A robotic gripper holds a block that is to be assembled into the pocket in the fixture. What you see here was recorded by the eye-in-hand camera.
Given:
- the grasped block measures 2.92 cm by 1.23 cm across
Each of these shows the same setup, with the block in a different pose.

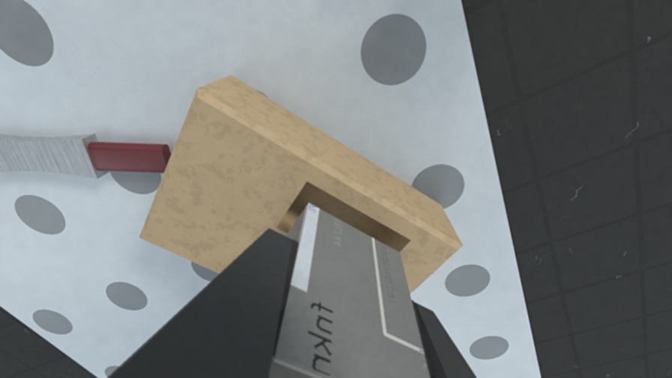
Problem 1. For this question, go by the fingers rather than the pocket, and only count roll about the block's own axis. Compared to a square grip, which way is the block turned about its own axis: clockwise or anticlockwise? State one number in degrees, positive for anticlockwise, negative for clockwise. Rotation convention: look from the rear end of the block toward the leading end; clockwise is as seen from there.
0
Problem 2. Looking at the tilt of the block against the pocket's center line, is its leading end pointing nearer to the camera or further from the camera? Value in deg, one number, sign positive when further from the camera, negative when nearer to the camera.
0
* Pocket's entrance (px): (343, 233)
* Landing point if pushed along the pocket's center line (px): (343, 233)

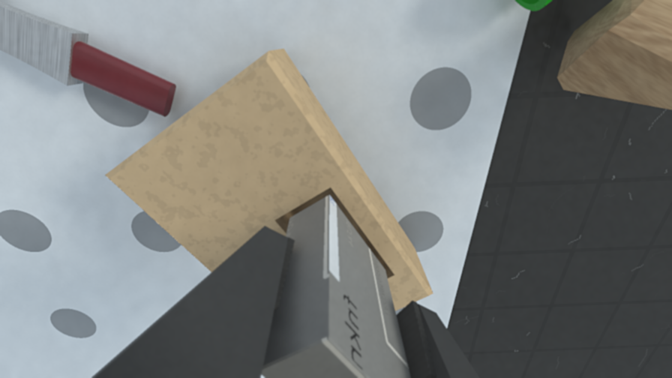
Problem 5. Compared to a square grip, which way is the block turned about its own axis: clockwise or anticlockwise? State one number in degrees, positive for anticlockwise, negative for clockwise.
-25
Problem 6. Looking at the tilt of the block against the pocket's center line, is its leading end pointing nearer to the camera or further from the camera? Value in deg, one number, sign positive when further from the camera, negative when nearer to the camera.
0
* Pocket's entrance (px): (338, 249)
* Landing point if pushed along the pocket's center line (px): (339, 242)

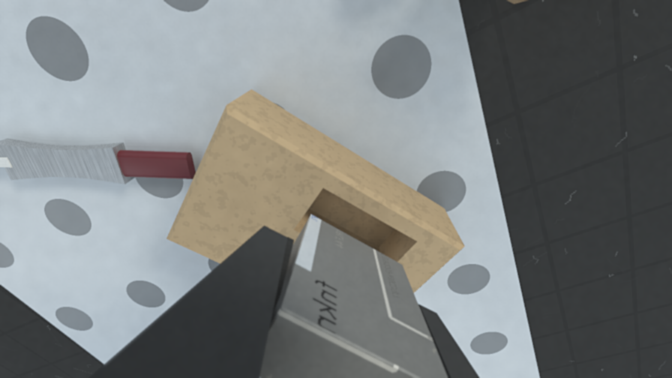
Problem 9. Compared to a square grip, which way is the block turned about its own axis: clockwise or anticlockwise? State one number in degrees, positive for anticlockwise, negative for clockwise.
2
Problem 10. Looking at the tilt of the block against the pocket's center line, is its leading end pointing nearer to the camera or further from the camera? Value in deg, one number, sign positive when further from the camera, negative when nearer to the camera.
14
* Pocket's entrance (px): (355, 235)
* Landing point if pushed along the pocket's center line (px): (346, 233)

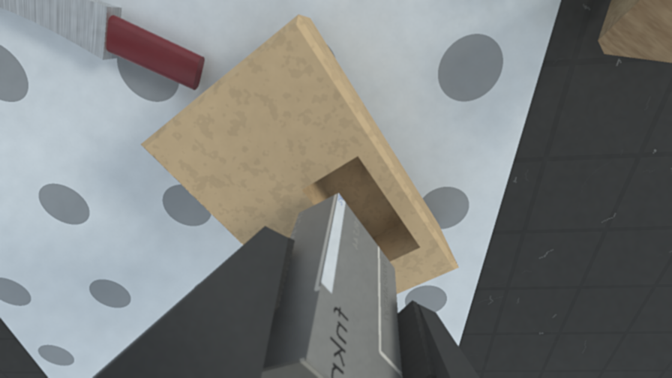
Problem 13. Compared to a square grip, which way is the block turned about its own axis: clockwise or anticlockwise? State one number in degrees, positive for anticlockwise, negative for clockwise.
-24
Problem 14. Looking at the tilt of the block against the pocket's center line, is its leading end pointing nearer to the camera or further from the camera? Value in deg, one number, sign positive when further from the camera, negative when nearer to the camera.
-4
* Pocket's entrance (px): (363, 220)
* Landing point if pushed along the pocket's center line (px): (349, 229)
